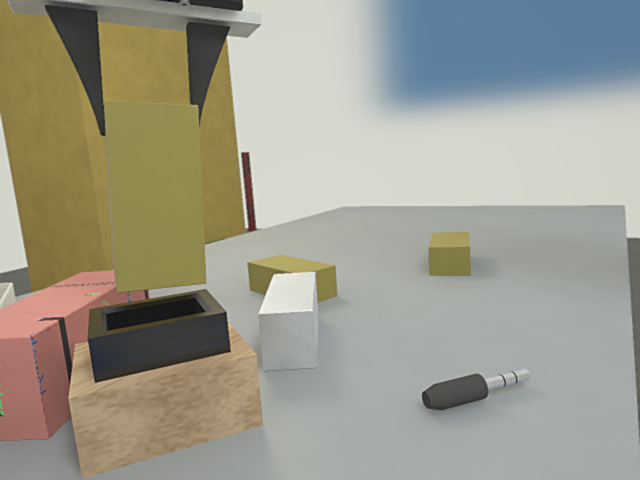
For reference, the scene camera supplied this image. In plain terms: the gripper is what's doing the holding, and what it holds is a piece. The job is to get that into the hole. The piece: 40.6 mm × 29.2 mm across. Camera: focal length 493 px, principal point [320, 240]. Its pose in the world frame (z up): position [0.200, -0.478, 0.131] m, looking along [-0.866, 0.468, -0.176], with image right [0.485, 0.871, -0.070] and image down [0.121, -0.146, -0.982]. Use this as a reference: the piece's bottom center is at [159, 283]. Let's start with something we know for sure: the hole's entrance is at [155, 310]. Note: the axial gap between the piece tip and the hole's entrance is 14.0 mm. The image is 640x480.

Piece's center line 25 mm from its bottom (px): [156, 233]
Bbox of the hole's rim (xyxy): [105, 294, 207, 329]
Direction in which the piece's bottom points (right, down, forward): [0.02, 0.99, 0.11]
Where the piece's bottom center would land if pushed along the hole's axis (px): [163, 309]

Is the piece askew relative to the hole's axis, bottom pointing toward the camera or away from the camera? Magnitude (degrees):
Toward, 3 deg

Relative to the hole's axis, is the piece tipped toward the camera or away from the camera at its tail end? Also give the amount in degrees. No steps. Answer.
Away, 3 deg

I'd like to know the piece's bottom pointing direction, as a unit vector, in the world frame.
[0.04, -0.07, -1.00]

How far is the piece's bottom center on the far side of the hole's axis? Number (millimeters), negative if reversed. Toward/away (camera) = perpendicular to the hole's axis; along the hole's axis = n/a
-1.5

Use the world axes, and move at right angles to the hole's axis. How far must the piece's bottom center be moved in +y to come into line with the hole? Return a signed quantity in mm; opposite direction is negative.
-3.7

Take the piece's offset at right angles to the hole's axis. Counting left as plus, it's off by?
-4.0 mm

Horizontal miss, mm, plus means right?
4.0 mm

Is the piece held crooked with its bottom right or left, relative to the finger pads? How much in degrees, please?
0 deg

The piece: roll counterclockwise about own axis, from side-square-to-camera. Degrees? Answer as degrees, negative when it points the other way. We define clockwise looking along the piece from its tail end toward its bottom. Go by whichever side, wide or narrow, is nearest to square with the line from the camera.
+7

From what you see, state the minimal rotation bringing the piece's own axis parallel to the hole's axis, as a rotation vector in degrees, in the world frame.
[4, 2, 0]
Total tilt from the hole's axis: 5 deg
